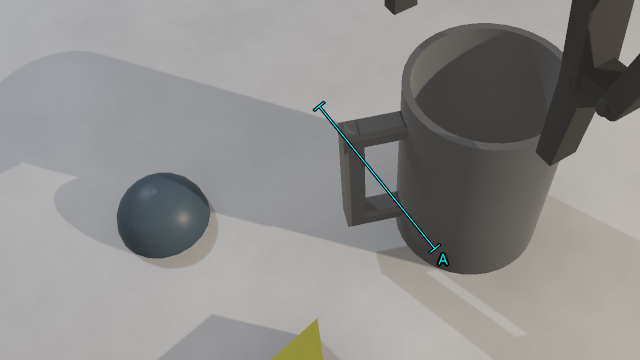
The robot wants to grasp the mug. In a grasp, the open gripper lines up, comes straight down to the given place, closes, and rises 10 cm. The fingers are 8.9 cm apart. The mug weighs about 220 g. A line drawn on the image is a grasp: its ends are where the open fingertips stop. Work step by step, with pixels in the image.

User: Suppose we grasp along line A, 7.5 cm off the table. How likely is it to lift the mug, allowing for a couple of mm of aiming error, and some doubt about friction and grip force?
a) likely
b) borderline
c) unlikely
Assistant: Open fingertips: (319, 106) and (434, 248)
Way in: clear.
The fingers overlap it by 1.2 cm from their tips.
Width at the pads: 1.3 cm
Once gripped, the pads press on it head-on.
Weight: about 220 g
Center of mass: (461, 166), 5.2 cm horizontally from the middle of where it's gripped
The pads can hold that.
Answer: a
